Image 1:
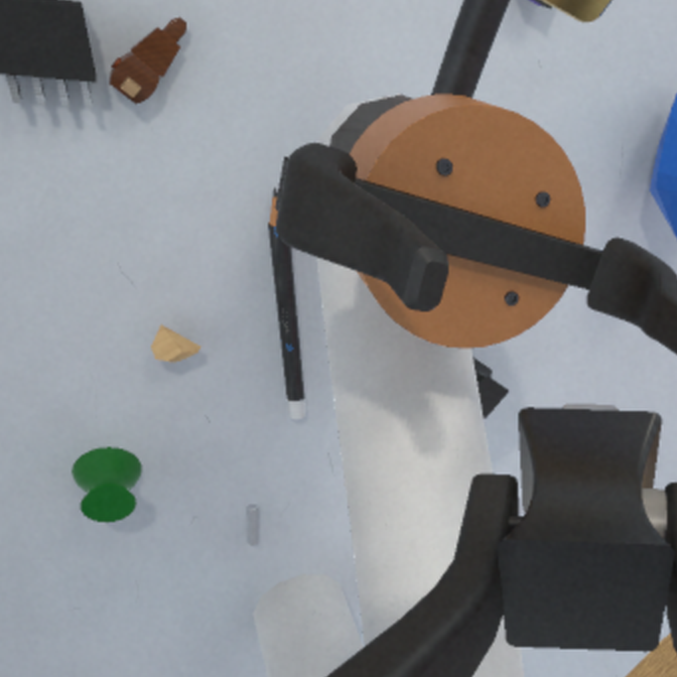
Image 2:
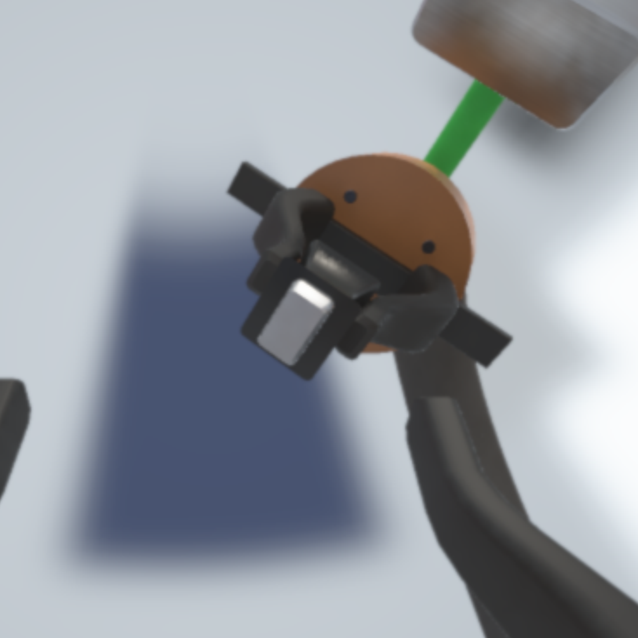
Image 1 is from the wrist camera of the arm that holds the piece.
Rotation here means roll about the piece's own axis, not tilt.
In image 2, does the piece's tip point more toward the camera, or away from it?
Toward
